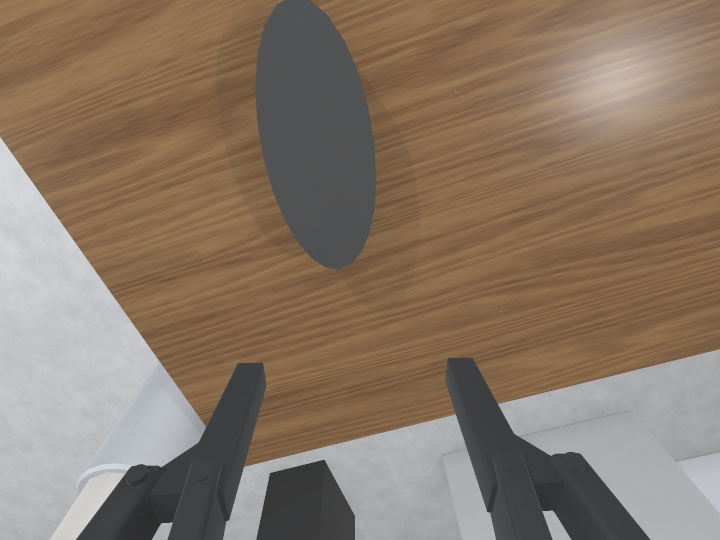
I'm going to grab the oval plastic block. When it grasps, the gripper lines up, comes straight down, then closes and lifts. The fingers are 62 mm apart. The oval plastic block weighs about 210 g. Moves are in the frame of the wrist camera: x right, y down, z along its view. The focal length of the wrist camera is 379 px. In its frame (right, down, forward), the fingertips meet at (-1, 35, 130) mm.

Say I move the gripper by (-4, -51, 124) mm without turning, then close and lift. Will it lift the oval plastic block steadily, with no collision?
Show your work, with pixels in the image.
Open fingertips: (306, 246) and (398, 245)
Their height above the table: 18 mm
Way in: a finger hits the oval plastic block at (302, 247).
Answer: No

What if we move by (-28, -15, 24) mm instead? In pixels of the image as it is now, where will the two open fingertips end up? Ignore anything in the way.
(210, 321) and (364, 317)
